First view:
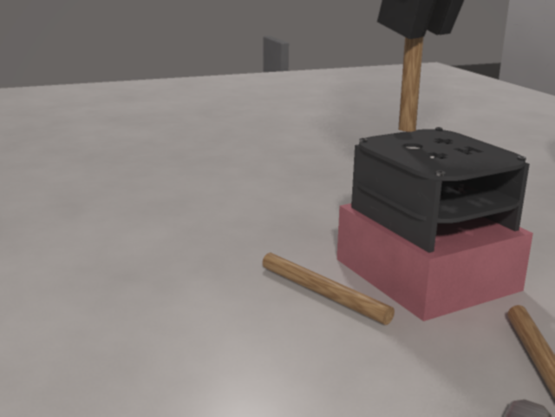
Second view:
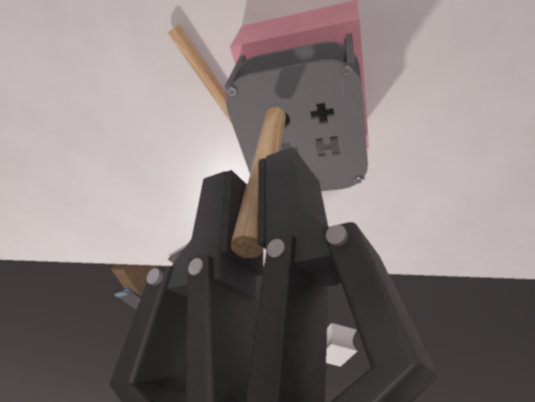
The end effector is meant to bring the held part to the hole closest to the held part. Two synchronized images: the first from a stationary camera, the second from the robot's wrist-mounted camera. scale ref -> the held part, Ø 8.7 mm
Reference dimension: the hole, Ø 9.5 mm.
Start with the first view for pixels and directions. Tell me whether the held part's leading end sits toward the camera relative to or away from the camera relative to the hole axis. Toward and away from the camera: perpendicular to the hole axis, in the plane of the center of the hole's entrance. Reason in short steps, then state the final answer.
The first view: tip at (407, 129), hole at (413, 145)
The second view: tip at (275, 116), hole at (279, 120)
Let g be the gap along the axis, d the offset away from the first view's camera, and s the offset to the right in the first view
s ≈ -3.6 mm
In the first view it looks 7.6 mm out along the axis: 0.96 g + 0.28 d = 7.6
In the second view it looks -1.0 mm out along the axis: 0.52 g - 0.82 d + 0.24 s = -1.0
Solving: g = 6.6 mm, d = 4.4 mm
Answer: away
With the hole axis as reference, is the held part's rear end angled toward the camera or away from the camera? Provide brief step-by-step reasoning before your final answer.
If it were straight, the held part would be seen about 75° from end-on
It's seen about 80° from end-on
Its rear end leans 80 - 75 = 5° away from the camera, so its tip points toward the camera
Answer: away
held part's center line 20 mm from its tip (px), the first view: (410, 88)
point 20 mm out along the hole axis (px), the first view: (416, 105)
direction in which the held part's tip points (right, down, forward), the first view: [-0.02, 0.95, 0.30]
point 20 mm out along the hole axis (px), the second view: (274, 145)
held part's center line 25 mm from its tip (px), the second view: (268, 146)
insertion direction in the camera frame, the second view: [0.14, -0.68, 0.72]
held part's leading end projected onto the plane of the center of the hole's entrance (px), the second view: (277, 108)
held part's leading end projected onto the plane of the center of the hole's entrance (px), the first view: (405, 142)
